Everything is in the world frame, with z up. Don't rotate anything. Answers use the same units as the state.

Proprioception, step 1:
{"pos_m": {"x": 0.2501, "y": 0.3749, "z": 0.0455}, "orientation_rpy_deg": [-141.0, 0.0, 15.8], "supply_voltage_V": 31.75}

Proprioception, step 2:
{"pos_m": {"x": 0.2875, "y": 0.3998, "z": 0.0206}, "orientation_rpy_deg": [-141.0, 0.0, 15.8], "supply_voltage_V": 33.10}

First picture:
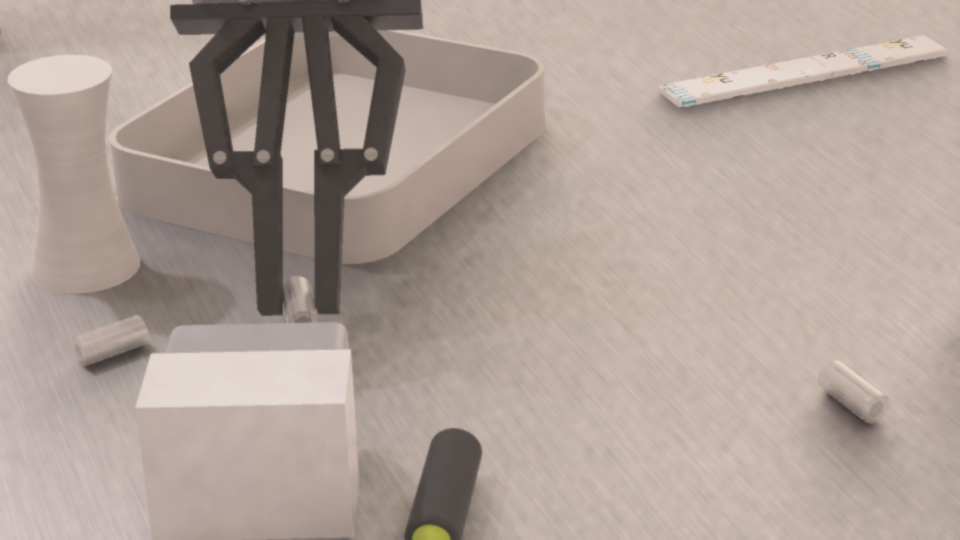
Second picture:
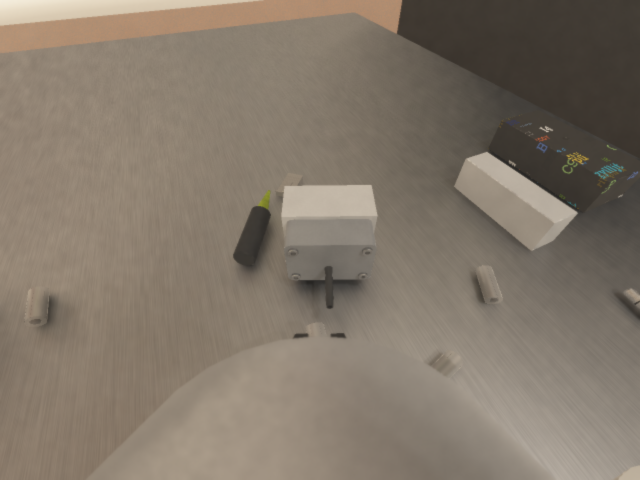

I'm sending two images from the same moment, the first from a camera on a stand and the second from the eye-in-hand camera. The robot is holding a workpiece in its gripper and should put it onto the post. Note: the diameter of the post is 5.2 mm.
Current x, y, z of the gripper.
{"x": 0.2875, "y": 0.3998, "z": 0.0206}

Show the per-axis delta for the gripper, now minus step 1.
{"x": 0.0374, "y": 0.0249, "z": -0.0249}

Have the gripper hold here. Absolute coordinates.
{"x": 0.2875, "y": 0.3998, "z": 0.0206}
